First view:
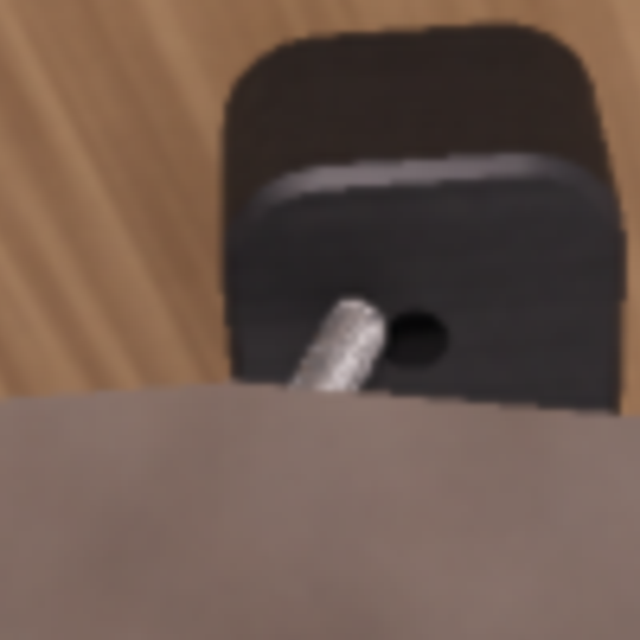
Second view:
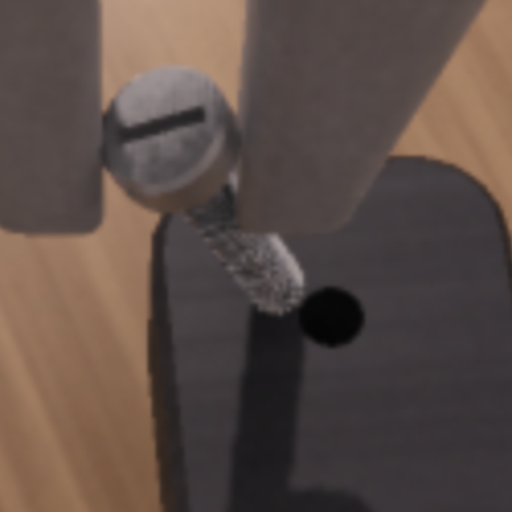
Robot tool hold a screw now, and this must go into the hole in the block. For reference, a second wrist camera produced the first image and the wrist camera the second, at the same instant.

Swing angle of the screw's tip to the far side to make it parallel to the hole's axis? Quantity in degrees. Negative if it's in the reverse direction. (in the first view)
2
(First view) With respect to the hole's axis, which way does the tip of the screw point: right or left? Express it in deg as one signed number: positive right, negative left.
21
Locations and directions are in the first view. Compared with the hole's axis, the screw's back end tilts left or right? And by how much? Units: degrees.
Left, 21°
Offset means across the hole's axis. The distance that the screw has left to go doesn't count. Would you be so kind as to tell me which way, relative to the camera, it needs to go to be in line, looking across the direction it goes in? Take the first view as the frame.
Away from the camera
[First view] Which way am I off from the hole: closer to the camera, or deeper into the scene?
Closer to the camera.
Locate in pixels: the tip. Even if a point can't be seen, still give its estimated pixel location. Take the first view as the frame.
(358, 325)
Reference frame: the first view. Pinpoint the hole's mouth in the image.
(414, 340)
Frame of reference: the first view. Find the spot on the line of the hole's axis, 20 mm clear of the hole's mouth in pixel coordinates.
(439, 605)
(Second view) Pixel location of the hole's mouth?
(331, 317)
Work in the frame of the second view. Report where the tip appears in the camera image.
(278, 289)
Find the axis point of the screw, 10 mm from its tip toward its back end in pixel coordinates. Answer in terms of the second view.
(222, 211)
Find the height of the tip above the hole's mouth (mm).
1 mm
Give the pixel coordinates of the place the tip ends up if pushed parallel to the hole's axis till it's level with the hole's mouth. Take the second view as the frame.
(277, 294)
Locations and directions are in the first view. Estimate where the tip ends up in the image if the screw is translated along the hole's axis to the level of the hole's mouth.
(357, 318)
